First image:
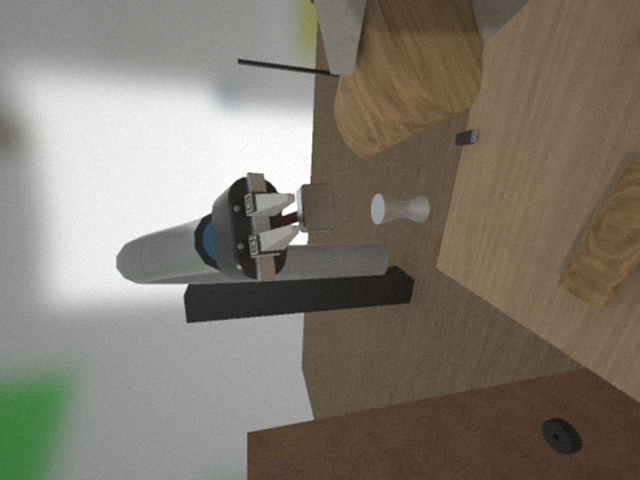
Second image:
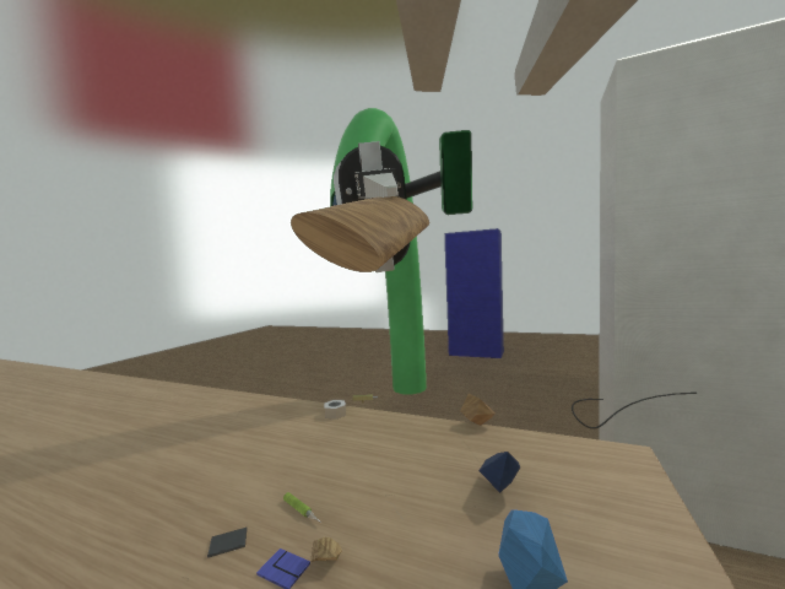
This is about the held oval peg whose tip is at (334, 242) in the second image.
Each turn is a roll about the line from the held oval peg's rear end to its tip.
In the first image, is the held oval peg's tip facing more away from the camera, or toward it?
Away

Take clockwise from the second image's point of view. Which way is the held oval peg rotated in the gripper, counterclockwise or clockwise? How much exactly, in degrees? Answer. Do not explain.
31.4° clockwise

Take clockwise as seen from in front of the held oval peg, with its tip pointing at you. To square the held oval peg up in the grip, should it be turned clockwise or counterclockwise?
Counterclockwise
